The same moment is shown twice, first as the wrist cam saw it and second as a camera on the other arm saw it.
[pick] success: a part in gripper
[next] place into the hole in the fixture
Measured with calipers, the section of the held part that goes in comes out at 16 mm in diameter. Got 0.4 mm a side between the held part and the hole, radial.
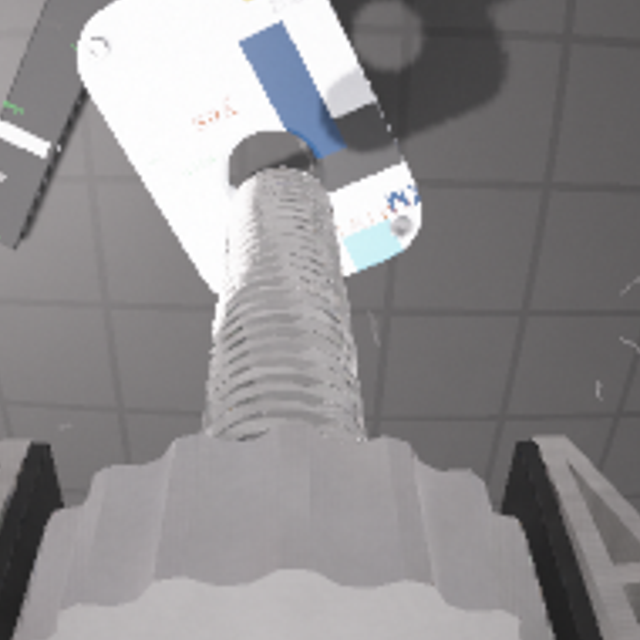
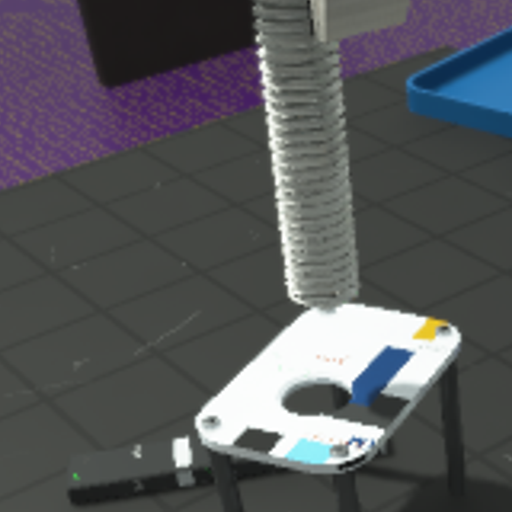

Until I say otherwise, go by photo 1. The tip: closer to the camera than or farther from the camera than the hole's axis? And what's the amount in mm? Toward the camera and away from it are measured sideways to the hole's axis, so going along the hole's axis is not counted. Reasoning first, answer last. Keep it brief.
Photo 1: tip at (281, 214), hole at (272, 174)
Photo 2: tip at (324, 292), hole at (316, 393)
Let g be the gap along the axis, d the offset away from photo 1's camera, and s the offset to the right in photo 1
s ≈ 2.0 mm
In photo 1 it looks 5.7 mm out along the axis: 0.42 g + 0.91 d - 0.01 s = 5.7
In photo 2 it looks 21.4 mm out along the axis: 0.85 g - 0.22 d - 0.48 s = 21.4
Solving: g = 25.0 mm, d = -5.2 mm
Answer: closer, 5.2 mm

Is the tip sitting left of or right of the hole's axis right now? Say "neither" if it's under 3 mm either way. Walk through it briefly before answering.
Tip at (281, 214), hole at (272, 174)
Gap along the axis ≈ 25.0 mm
Pushed straight in, it lands at (285, 148)
Its miss has a component of 11.3 px right
Scale that way ≈ 5.61 px/mm
Offset = 11.3 / 5.61 = 2.0 mm
Answer: neither

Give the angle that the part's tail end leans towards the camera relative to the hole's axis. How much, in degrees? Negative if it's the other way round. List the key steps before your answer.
If it were straight, the part would be seen about 28° from end-on
It's seen about 25° from end-on
Its tail end leans 28 - 25 = 3° closer to the camera, so its tip points farther from the camera
Answer: 3
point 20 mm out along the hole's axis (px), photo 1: (267, 227)
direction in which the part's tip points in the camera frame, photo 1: [0.05, -0.45, 0.89]
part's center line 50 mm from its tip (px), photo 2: (300, 59)
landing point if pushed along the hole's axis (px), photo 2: (339, 388)
